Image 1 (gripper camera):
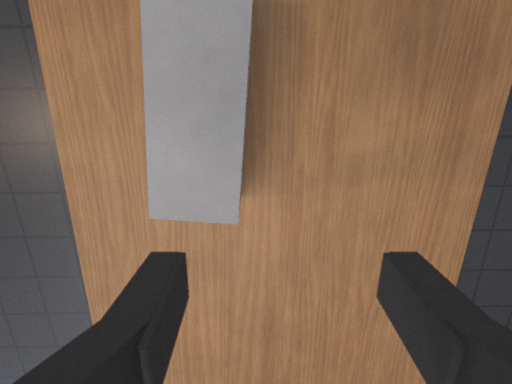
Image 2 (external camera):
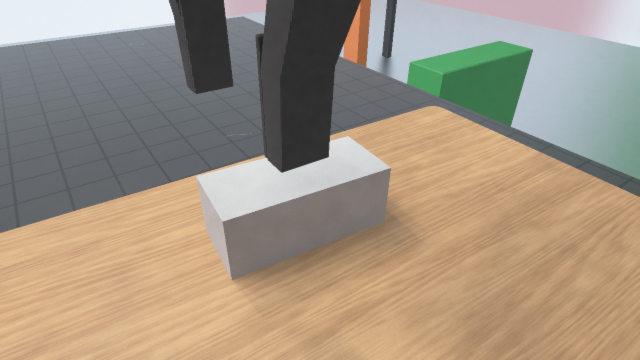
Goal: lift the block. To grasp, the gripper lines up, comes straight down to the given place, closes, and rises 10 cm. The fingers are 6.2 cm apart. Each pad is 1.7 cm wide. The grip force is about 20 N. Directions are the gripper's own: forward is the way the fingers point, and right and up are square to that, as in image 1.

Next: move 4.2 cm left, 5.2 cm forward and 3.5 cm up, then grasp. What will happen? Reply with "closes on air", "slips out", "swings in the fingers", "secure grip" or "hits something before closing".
closes on air

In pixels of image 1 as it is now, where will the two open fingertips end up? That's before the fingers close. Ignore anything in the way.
(110, 138) and (250, 139)
